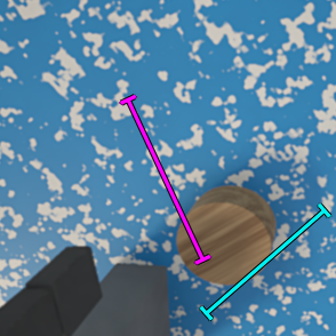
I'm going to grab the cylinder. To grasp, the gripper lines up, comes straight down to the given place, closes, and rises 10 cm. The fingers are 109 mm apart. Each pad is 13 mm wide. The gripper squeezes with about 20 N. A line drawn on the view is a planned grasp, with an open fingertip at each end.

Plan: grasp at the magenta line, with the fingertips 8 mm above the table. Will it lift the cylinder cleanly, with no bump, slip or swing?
No.
